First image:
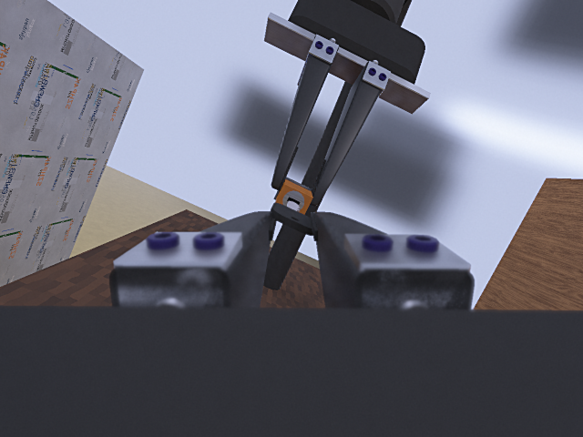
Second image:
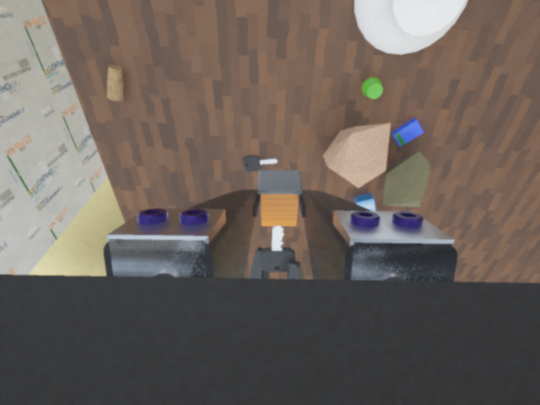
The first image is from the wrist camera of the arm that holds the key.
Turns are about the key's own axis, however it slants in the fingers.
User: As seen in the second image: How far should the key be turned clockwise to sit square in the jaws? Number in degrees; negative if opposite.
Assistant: 25
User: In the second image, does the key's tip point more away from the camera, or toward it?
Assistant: toward
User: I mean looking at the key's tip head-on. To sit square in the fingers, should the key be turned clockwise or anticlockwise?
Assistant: clockwise
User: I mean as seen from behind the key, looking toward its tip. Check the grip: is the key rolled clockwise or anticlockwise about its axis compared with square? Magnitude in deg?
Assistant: clockwise, 25°
